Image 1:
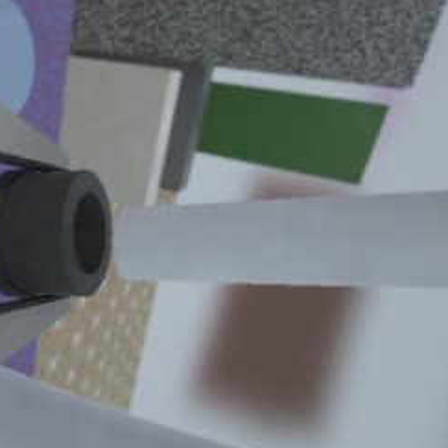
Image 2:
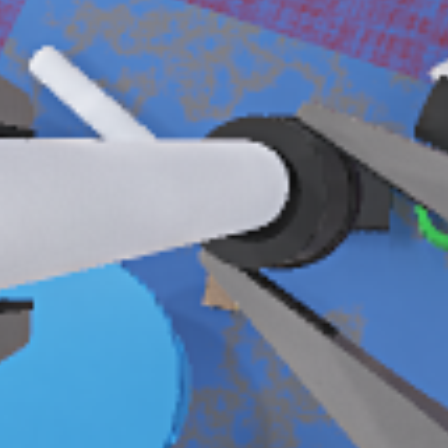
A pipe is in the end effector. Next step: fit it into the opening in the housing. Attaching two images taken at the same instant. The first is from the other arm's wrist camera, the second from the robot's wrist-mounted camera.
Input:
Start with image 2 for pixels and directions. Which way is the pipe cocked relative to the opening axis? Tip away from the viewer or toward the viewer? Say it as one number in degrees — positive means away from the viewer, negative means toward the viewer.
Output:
1
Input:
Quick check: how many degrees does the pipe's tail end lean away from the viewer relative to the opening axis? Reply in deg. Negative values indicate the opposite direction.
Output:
-1
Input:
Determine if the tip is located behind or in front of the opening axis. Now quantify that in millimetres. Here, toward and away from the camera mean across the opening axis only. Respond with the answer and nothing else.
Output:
In front, 2.5 mm
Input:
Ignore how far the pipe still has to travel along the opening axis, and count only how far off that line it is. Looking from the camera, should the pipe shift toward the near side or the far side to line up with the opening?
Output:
Far side
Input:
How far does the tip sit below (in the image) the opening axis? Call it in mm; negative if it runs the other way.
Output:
-1.5
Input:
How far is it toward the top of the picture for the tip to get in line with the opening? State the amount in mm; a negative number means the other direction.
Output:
-1.5
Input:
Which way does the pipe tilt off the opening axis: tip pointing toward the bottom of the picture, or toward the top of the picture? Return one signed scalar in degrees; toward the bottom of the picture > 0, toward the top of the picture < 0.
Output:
-2
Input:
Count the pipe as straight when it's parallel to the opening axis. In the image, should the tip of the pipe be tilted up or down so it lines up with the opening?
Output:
down
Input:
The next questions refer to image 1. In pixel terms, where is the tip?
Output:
[127, 243]
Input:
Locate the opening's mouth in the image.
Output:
[91, 233]
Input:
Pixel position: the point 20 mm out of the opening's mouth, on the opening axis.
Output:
[164, 233]
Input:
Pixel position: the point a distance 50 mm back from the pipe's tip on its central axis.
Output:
[356, 240]
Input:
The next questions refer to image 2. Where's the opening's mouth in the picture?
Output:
[251, 192]
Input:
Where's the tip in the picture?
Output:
[244, 185]
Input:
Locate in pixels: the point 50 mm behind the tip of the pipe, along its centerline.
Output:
[144, 196]
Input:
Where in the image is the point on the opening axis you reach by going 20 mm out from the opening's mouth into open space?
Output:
[216, 192]
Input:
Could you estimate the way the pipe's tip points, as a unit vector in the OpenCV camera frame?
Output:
[0.49, -0.07, 0.87]
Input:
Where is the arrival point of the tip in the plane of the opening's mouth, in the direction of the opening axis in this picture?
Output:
[262, 185]
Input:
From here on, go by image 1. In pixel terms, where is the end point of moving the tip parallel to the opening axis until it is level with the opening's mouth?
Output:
[89, 243]
